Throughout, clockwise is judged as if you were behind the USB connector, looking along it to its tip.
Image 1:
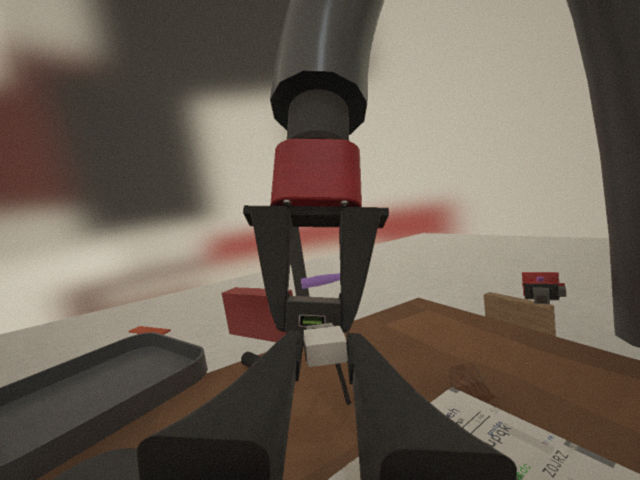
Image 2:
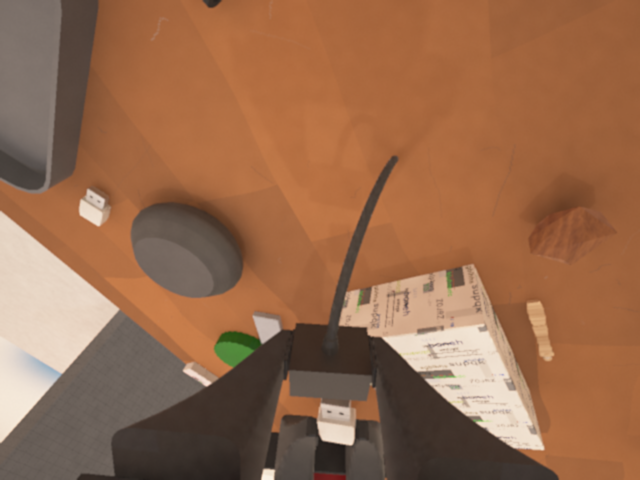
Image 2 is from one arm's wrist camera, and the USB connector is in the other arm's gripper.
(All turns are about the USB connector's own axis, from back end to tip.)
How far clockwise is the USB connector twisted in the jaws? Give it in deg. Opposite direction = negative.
-8
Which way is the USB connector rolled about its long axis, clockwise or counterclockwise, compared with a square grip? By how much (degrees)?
counterclockwise, 8°
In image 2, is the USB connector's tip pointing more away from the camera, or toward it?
toward
